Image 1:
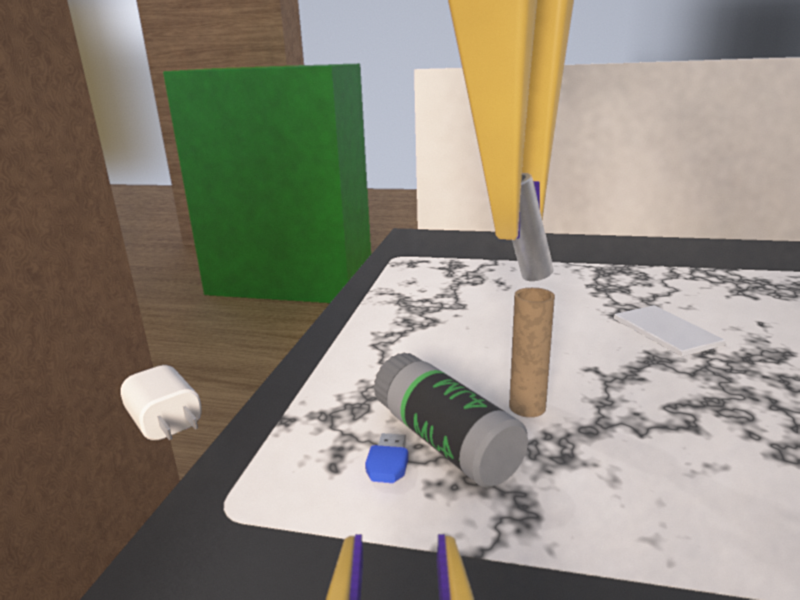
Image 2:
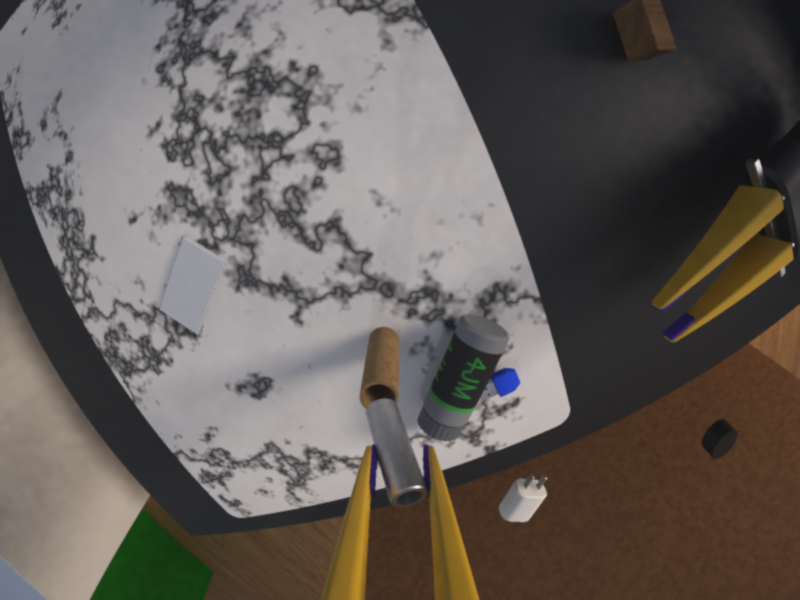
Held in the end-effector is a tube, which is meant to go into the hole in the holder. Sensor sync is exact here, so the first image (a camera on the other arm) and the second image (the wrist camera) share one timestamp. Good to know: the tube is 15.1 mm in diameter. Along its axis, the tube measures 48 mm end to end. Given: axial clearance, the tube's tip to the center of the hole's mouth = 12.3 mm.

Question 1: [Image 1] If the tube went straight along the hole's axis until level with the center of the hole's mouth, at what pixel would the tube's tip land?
x=536, y=296
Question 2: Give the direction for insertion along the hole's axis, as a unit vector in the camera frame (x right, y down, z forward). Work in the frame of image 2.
[0.00, -0.34, 0.94]
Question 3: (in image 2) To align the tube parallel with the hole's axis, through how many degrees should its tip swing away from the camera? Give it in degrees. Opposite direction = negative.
+9.1
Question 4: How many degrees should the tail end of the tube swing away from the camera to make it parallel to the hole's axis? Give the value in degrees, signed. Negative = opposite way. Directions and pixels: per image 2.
-9.1
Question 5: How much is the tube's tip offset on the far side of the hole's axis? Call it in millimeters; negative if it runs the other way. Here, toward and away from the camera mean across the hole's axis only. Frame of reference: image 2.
-2
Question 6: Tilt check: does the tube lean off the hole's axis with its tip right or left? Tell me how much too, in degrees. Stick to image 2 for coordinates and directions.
left, 15.4°
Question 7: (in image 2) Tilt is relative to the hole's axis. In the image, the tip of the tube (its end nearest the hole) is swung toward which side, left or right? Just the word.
left
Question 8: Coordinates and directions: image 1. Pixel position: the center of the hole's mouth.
x=534, y=294
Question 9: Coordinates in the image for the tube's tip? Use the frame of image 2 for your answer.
x=381, y=410
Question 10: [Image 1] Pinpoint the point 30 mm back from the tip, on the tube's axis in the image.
x=523, y=216
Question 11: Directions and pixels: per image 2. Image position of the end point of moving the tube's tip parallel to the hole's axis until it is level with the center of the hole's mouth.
x=382, y=395
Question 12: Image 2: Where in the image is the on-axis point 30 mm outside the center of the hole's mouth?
x=375, y=437
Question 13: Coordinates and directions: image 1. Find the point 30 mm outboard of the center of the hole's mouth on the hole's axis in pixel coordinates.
x=538, y=235
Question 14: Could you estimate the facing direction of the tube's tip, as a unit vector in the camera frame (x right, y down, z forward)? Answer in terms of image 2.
[-0.25, -0.49, 0.84]
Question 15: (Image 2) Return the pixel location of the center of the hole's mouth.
x=378, y=398
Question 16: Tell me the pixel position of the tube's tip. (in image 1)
x=537, y=272
